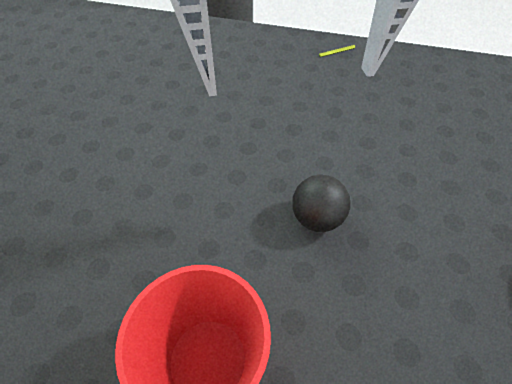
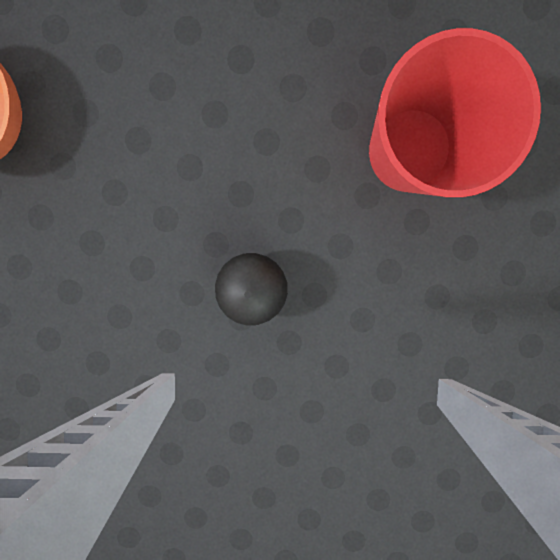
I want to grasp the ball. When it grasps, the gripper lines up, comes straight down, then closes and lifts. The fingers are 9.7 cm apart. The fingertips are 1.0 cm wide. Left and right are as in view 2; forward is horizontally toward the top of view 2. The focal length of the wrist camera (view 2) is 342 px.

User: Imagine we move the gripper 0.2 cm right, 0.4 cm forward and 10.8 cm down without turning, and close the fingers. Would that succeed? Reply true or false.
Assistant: false

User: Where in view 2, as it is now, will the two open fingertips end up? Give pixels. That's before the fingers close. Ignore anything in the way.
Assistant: [226, 314] and [368, 317]

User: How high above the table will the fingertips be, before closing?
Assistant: 3.2 cm

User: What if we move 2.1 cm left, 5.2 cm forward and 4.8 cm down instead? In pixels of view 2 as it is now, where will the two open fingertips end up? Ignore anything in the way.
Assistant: [158, 244] and [355, 248]

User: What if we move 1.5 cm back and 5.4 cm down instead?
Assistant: [207, 370] and [390, 374]

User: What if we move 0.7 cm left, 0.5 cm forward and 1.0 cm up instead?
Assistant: [144, 385] and [432, 391]

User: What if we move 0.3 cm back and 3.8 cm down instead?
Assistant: [199, 360] and [401, 364]

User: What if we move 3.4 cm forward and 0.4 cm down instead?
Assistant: [174, 294] and [438, 299]

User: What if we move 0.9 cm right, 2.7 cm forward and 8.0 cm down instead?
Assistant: [230, 286] and [394, 289]

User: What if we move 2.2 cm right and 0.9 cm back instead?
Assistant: [234, 409] and [495, 414]

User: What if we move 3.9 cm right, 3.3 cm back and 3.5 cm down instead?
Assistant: [281, 422] and [483, 426]
